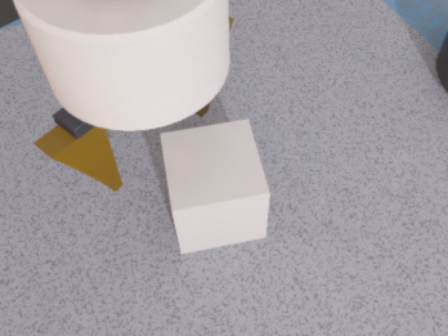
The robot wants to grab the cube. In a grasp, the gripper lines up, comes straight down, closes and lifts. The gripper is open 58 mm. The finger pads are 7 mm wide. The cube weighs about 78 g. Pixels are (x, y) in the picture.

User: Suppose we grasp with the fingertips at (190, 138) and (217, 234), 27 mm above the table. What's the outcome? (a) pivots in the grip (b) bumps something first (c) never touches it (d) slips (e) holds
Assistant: e
